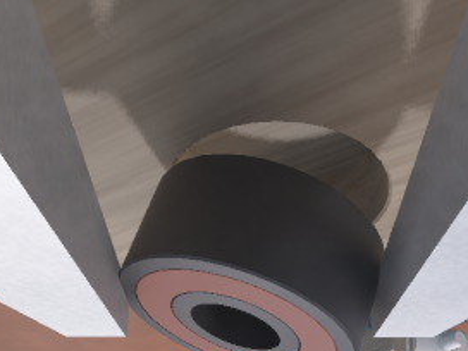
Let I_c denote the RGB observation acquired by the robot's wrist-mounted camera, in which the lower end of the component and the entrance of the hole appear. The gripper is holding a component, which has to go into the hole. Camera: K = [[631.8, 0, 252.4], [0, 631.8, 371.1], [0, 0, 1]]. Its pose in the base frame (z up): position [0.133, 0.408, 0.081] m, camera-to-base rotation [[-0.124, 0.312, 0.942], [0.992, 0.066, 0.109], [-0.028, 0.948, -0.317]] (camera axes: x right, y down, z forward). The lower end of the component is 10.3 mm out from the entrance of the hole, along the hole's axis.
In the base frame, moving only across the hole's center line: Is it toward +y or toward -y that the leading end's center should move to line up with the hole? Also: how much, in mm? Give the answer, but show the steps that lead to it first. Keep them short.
Move to the right ≈ 1.2 mm, along [-0.14, 0.99, 0.00]
Move away from the viewer ≈ 6.2 mm, along [0.99, 0.14, 0.00]
y: 1.2 × 0.99 + 6.2 × 0.14 = 2.1 mm
=> 2.1 mm +y
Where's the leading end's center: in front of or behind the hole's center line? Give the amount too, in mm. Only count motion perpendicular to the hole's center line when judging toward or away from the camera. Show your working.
Leading end at (268, 237), hole at (277, 199)
Gap along the axis ≈ 10.3 mm
Pushed straight in, it lands at (269, 175)
Its miss has a component of 24.6 px toward the viewer
Scale that way ≈ 3.95 px/mm
Offset = 24.6 / 3.95 = 6.2 mm
=> 6.2 mm in front
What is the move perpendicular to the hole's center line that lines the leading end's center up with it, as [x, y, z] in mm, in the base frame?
[6.0, 2.1, 0.0]
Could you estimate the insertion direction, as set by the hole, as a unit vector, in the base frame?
[0.00, 0.00, -1.00]
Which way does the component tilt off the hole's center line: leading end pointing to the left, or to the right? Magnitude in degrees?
16° right
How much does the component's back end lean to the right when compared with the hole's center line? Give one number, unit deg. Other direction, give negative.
-16
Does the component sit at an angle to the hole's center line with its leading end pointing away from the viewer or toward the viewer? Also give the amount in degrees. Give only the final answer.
1° away
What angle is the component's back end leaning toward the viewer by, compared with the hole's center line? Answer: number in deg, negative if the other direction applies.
1
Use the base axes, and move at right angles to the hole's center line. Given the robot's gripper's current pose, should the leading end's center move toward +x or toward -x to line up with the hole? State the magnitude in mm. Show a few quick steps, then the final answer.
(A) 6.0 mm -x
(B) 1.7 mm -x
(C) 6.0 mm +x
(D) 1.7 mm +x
Move to the right ≈ 1.2 mm, along [-0.14, 0.99, 0.00]
Move away from the viewer ≈ 6.2 mm, along [0.99, 0.14, 0.00]
x: 1.2 × -0.14 + 6.2 × 0.99 = 6.0 mm
=> C
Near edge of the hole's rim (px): (279, 124)
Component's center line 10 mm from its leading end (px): (245, 298)
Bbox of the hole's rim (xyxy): [166, 124, 389, 253]
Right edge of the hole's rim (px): (387, 201)
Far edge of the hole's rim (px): (275, 254)
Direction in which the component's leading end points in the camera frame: [0.31, -0.90, 0.32]
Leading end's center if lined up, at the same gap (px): (276, 259)
